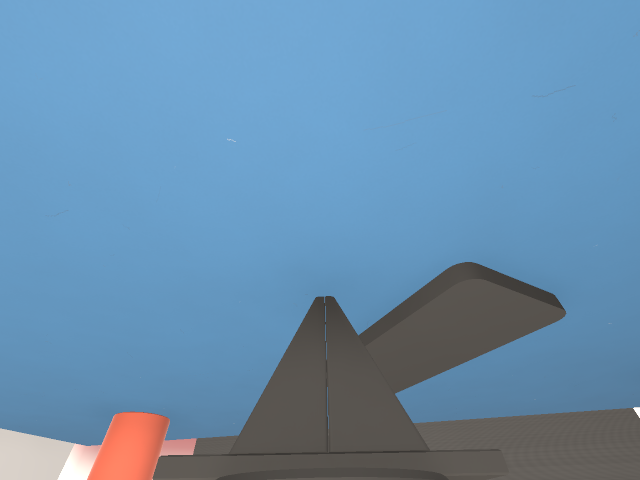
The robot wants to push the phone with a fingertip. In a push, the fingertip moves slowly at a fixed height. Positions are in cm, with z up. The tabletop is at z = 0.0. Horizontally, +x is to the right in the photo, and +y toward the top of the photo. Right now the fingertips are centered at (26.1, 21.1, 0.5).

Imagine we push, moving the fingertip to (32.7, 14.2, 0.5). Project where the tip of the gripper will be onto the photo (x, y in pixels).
(425, 356)

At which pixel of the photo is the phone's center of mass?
(413, 349)

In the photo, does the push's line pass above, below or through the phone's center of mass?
Through it

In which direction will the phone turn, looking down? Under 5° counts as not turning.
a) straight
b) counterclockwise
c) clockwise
a
